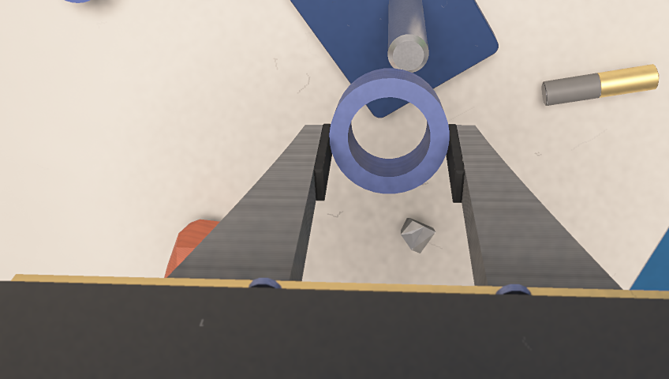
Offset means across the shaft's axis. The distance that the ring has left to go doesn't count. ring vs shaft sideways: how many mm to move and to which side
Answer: 5.7 mm, right
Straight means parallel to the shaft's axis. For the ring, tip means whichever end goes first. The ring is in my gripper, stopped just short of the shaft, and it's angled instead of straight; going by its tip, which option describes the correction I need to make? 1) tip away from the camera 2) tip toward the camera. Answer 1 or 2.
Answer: 2
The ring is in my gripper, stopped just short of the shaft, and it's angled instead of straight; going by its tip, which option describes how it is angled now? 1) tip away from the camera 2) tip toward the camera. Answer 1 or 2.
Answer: 1
